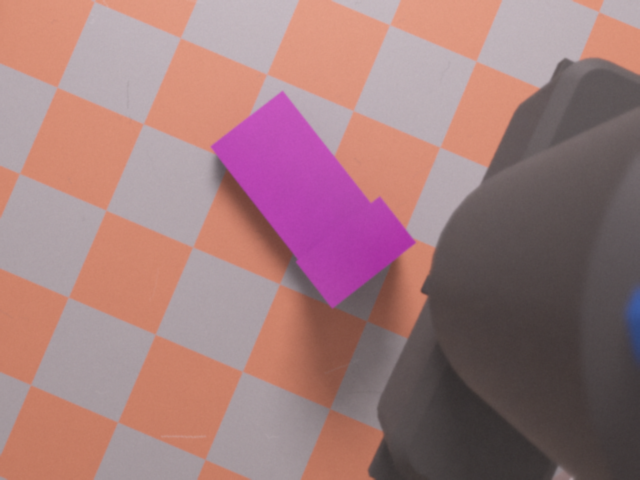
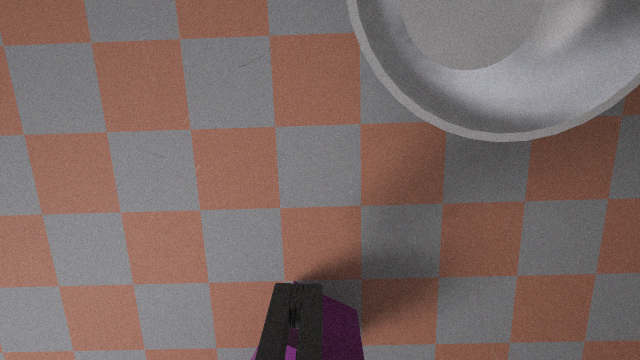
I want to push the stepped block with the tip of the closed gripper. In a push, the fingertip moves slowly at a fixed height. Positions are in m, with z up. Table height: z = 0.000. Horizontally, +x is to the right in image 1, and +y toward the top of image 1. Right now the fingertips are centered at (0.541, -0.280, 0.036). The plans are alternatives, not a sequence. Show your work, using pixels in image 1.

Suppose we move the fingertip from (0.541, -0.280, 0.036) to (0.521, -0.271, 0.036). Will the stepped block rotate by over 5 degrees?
Center of mass: (326, 220)
Path: (441, 272) to (387, 247)
The line of the push goes through the center of mass.
That leaves almost no lever to turn it.
Answer: No.

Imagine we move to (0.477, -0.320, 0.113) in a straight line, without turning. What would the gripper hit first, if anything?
Path of the gripper's tip: (441, 272) to (247, 438)
Height above the table: 0.036 m to 0.113 m
Nothing is in the way.
Answer: Nothing
